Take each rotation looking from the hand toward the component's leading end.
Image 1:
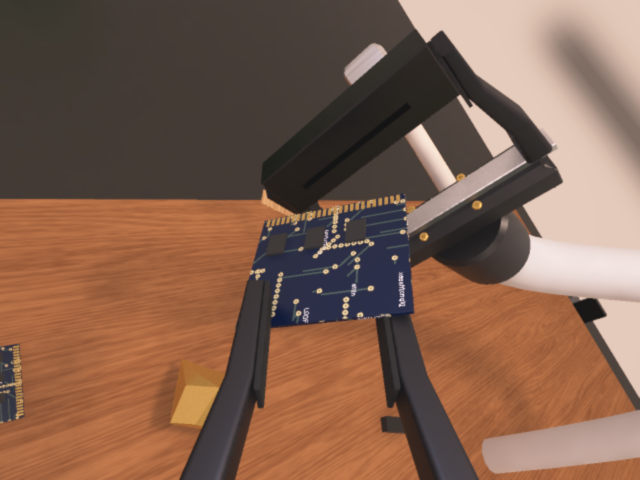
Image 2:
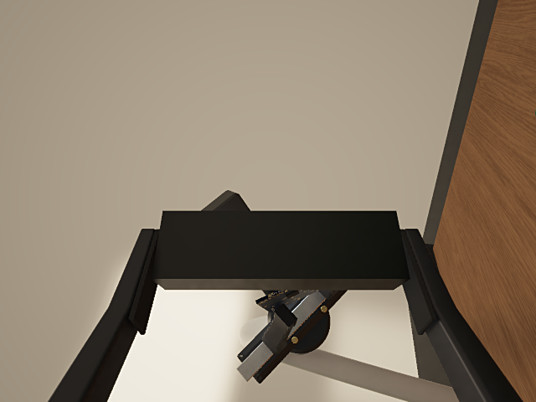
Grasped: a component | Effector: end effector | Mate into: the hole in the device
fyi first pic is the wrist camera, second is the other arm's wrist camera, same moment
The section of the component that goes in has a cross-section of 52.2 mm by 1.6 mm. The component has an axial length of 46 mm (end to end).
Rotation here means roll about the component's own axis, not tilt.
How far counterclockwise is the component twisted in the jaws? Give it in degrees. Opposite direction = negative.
+20.9
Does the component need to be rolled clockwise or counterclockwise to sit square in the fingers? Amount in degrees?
Clockwise, 20.9°
